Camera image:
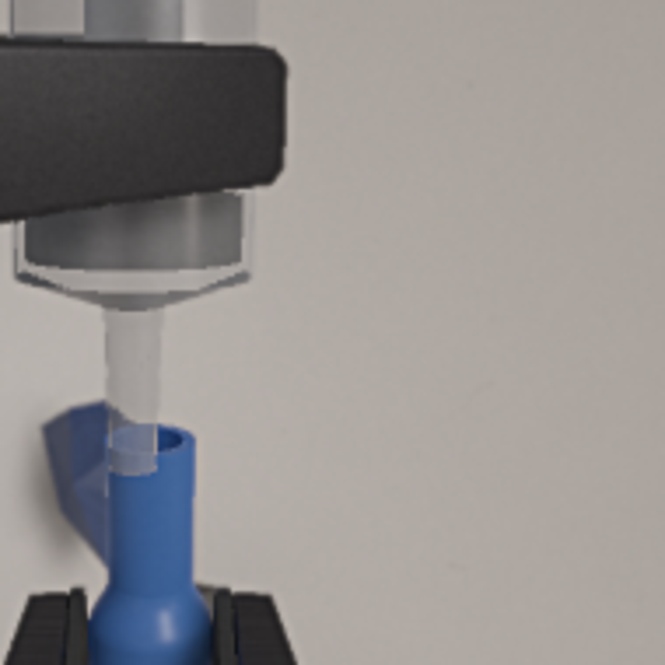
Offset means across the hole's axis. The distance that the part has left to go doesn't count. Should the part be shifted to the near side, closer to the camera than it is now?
No
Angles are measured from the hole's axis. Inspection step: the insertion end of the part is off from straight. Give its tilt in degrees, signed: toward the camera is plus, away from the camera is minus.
6°
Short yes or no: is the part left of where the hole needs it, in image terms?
Yes
